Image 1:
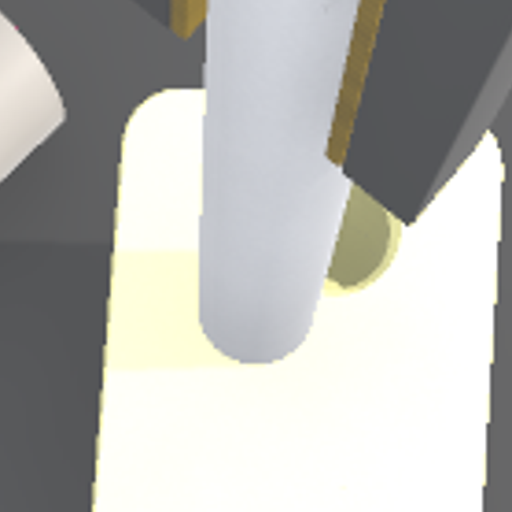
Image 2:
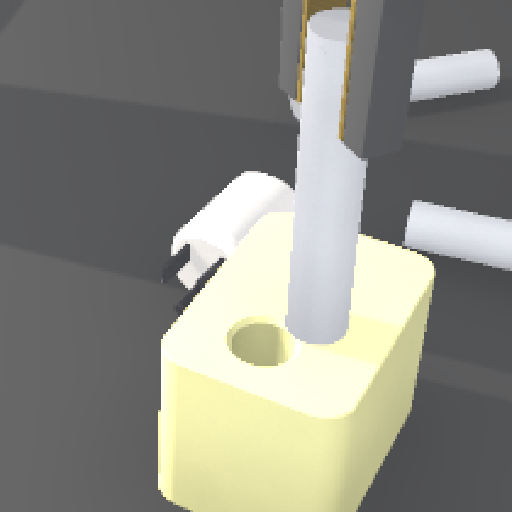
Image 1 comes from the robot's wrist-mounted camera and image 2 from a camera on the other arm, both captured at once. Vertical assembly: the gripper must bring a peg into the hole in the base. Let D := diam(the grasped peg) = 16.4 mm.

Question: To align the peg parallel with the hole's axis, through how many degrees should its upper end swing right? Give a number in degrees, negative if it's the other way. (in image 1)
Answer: -1.2
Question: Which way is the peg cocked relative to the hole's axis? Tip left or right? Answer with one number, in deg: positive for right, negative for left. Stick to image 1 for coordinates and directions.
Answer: -1.2
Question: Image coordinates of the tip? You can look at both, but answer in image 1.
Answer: (256, 306)
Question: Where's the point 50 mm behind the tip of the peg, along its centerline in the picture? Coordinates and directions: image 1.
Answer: (284, 121)
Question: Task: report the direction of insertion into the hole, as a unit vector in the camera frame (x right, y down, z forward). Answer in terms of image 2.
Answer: [-0.03, 0.81, 0.58]
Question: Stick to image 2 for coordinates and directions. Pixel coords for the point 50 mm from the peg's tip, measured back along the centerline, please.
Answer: (331, 162)
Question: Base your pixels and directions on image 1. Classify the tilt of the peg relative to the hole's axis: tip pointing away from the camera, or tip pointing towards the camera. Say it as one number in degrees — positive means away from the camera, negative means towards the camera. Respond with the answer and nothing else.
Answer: 0.6
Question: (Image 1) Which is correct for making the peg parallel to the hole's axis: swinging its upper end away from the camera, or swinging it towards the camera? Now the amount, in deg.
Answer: away, 0.6 degrees
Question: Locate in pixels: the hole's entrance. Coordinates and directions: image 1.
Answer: (331, 227)
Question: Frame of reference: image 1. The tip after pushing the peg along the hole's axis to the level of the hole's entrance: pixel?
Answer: (255, 307)
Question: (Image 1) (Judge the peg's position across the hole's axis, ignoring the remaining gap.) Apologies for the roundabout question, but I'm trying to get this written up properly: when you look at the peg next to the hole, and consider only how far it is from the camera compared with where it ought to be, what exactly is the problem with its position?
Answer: It's too close to the camera
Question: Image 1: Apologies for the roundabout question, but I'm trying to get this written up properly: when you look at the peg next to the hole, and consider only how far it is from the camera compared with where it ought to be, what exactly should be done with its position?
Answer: Move it farther from the camera
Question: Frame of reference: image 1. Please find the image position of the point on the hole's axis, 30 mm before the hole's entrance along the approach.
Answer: (355, 112)
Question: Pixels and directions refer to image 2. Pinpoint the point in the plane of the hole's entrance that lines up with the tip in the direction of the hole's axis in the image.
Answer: (316, 325)
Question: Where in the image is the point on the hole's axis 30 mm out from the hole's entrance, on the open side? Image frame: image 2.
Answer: (271, 247)
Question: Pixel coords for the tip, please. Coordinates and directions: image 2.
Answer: (316, 324)
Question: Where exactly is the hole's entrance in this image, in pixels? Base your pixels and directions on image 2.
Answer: (263, 340)
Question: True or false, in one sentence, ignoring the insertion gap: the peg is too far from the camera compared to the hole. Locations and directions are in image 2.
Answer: True, it is too far from the camera.
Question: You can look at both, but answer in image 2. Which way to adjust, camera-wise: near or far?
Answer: Near.
